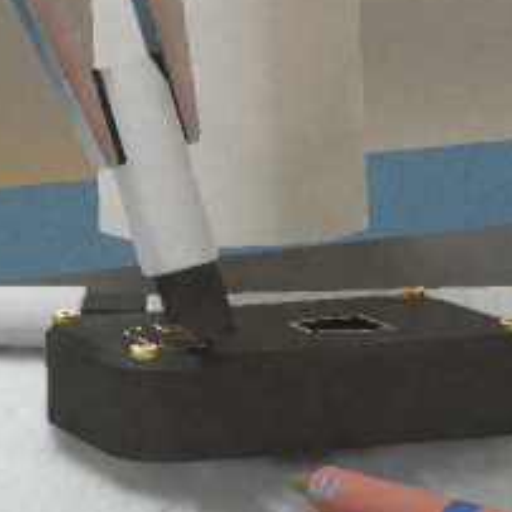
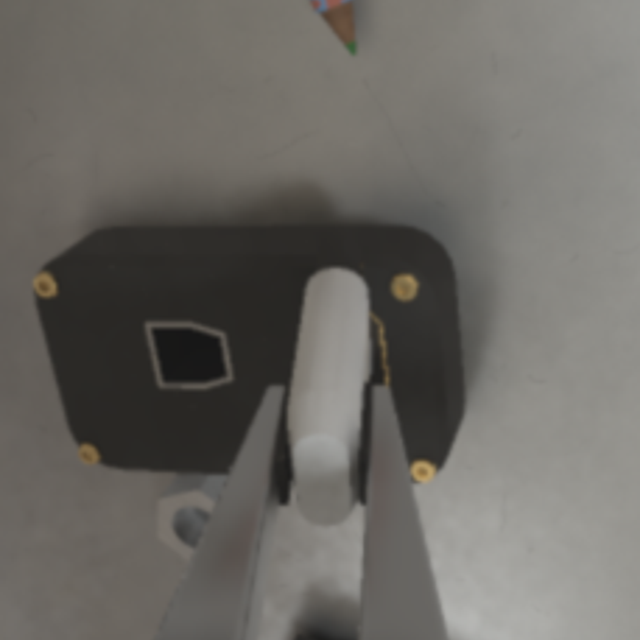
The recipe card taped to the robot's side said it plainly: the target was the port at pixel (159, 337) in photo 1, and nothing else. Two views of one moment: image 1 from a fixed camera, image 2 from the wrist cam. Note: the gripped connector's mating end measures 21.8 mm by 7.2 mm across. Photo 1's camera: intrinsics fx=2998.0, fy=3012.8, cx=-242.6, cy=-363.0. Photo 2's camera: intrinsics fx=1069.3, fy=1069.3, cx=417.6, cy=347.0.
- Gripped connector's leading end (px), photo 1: [203, 340]
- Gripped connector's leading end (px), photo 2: [343, 283]
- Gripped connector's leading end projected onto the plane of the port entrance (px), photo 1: [203, 353]

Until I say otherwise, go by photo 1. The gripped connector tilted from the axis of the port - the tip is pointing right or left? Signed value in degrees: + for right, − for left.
16
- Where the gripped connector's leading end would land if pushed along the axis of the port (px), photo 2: [347, 278]
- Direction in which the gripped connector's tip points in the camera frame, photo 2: [0.00, -0.61, 0.79]
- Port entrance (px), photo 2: [364, 360]
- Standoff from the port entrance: 2.3 mm
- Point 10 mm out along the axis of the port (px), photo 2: [350, 384]

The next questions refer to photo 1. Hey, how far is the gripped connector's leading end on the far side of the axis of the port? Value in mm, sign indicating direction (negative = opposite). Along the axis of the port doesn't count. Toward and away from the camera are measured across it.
-15.1

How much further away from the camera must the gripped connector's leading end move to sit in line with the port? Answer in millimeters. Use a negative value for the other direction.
15.1
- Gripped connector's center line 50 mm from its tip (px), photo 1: [123, 72]
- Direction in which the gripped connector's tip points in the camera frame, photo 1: [0.27, 0.94, -0.20]

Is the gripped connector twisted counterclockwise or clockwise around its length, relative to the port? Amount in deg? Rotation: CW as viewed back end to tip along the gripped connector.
Clockwise, 7°

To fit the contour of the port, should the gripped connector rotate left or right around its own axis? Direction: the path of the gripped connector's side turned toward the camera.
Right
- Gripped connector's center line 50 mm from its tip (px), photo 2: [323, 474]

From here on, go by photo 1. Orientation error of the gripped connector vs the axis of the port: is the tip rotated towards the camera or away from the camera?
Towards

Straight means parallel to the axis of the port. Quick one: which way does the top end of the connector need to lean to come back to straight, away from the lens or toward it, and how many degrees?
Toward the lens, 7°
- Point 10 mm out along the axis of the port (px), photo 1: [158, 283]

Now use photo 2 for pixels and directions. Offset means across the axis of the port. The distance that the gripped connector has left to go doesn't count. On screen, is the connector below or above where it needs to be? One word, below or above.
above

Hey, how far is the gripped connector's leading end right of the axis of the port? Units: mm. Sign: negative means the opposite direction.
-3.0

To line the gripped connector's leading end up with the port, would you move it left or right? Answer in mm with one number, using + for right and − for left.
3.0
